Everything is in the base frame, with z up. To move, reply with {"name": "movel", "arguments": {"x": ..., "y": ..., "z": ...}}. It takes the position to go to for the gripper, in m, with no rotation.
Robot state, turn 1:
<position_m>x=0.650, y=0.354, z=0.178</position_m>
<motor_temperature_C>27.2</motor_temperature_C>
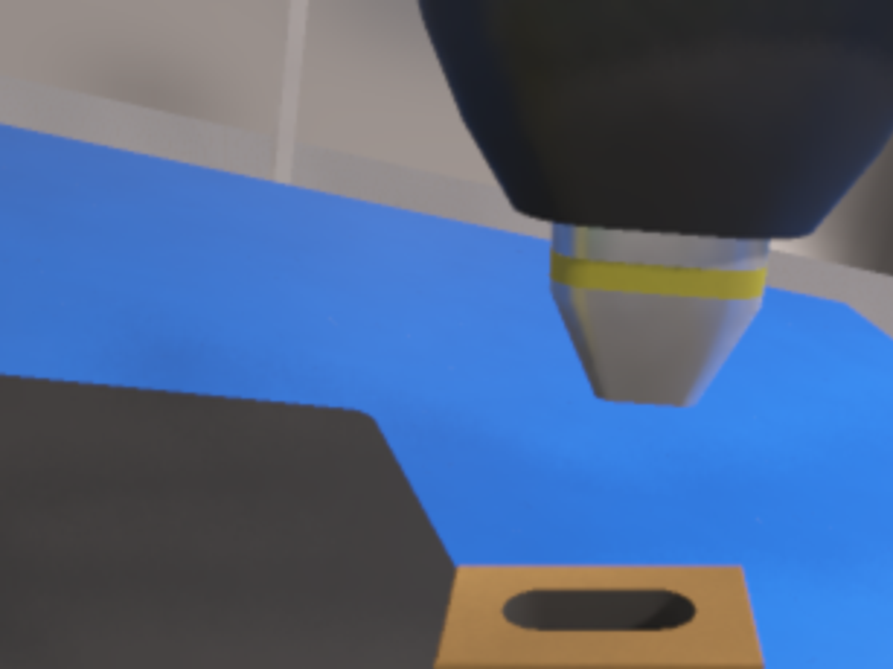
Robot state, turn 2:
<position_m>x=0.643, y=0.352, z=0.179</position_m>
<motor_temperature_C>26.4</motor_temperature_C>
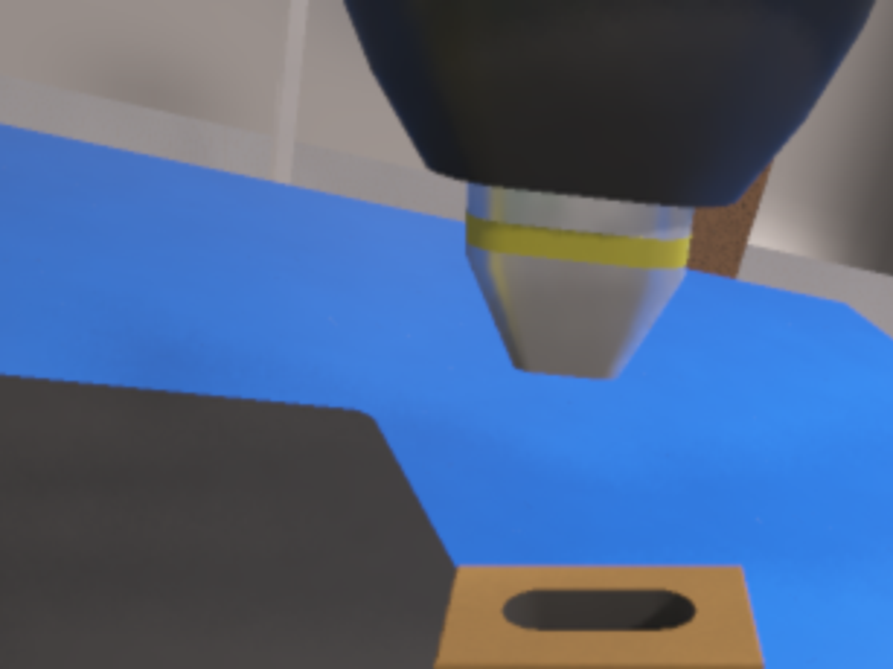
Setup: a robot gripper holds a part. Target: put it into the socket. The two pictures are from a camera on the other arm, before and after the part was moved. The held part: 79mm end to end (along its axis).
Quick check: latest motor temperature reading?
26.4 C
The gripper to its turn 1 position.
{"name": "movel", "arguments": {"x": 0.650, "y": 0.354, "z": 0.178}}
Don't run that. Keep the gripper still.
{"name": "movel", "arguments": {"x": 0.643, "y": 0.352, "z": 0.179}}
